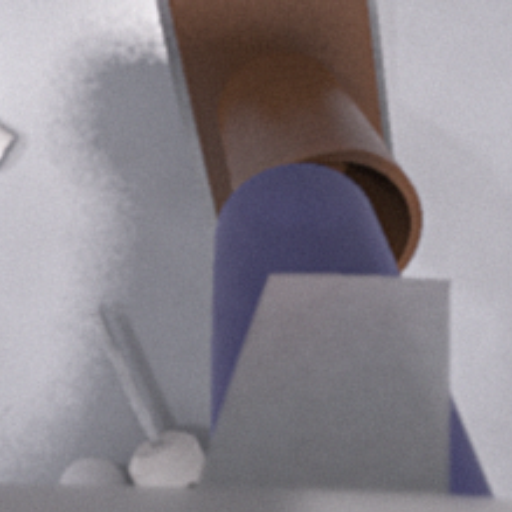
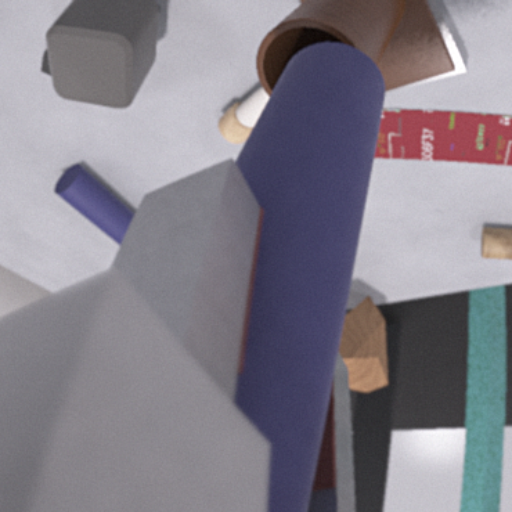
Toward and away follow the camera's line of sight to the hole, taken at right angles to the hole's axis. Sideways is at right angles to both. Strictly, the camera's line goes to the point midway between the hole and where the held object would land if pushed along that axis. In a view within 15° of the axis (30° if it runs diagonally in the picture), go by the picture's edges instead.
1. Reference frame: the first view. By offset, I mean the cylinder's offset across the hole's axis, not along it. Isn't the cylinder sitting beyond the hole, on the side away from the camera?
No
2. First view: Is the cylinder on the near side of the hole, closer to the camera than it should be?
Yes
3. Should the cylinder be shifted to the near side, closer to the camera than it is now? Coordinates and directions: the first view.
No
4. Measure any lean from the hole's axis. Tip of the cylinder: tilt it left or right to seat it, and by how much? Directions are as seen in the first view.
Left by 3°
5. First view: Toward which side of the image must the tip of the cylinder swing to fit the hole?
Left
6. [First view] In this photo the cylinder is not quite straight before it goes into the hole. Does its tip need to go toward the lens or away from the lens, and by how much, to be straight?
Toward the lens, 5°
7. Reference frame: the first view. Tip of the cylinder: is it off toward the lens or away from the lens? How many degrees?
Away from the lens, 5°
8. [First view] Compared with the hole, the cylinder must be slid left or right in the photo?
Right
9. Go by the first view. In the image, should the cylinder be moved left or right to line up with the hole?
Right
